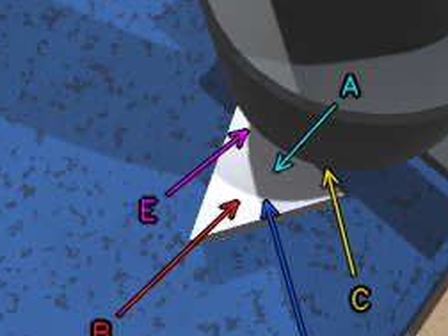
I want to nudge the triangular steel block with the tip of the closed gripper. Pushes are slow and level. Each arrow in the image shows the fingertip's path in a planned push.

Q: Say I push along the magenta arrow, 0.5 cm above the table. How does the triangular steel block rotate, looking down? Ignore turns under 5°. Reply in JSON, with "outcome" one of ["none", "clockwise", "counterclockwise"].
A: {"outcome": "clockwise"}
